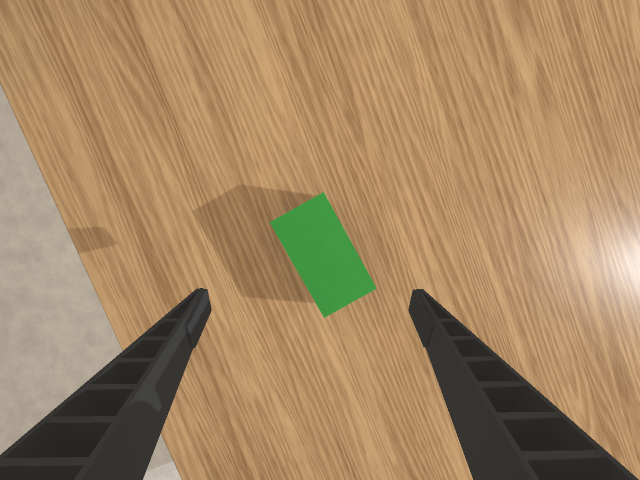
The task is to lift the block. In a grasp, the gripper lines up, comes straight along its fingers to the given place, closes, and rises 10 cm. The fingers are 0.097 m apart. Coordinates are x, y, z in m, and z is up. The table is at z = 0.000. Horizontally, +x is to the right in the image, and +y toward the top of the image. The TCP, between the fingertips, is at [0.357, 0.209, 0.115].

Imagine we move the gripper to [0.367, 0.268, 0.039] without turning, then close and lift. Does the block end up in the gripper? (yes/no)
no

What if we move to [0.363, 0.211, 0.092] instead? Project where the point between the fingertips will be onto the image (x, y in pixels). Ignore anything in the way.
[322, 285]

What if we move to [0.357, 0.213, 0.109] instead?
[311, 289]

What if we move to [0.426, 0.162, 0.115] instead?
[449, 390]

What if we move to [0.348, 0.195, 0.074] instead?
[297, 303]

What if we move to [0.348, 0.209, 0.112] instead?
[294, 297]

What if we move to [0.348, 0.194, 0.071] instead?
[297, 303]

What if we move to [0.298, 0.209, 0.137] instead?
[166, 315]

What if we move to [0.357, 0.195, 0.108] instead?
[311, 322]
